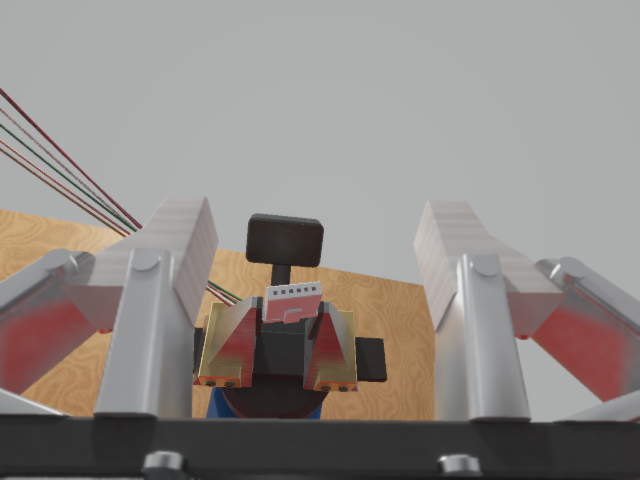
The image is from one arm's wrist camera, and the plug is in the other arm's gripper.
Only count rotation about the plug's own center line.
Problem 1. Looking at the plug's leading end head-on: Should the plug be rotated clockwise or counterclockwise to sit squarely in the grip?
clockwise
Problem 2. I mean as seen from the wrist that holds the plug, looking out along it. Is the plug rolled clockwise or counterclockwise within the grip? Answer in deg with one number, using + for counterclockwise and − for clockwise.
-11
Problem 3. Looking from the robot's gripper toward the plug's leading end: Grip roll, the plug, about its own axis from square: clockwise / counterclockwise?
clockwise
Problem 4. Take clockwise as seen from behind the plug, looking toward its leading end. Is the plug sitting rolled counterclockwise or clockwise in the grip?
clockwise
